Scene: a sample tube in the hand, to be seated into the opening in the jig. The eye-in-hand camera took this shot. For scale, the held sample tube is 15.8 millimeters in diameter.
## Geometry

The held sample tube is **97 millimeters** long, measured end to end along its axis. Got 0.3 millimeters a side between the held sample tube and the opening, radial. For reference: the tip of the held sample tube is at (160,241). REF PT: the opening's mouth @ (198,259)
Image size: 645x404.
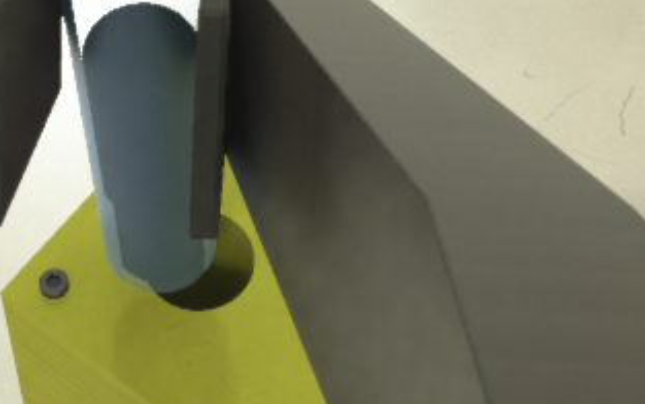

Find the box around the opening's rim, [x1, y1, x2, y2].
[142, 209, 254, 310]
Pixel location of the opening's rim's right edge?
(254,258)
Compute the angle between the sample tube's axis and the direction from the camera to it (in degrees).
23°
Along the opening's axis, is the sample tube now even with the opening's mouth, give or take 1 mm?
no
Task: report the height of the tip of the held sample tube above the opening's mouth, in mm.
7.8 mm
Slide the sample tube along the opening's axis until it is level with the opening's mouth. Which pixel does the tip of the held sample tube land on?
(161,268)
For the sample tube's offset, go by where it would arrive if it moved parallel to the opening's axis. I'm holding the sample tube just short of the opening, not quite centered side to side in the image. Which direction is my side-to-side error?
Leftward.
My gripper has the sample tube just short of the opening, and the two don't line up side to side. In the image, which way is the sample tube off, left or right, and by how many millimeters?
Left, 5.3 mm
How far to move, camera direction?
1.3 mm away from the camera.
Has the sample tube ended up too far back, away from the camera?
No
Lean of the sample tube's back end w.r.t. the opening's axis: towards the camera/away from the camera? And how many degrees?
towards, 6°
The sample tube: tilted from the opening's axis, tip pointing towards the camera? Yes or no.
no
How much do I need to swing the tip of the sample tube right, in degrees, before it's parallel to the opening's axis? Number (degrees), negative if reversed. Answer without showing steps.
-1
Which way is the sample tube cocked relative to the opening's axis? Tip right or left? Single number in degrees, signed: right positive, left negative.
1
